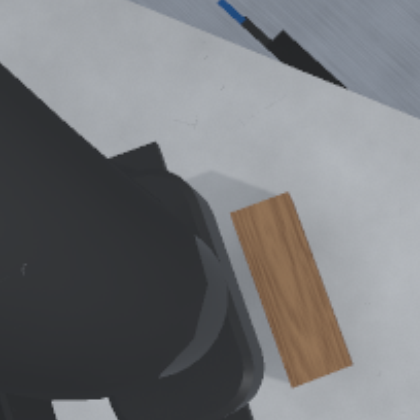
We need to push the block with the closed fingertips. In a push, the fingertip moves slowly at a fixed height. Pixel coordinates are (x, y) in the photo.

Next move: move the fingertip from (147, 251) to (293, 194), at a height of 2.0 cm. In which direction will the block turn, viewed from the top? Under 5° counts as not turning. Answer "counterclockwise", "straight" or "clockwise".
clockwise
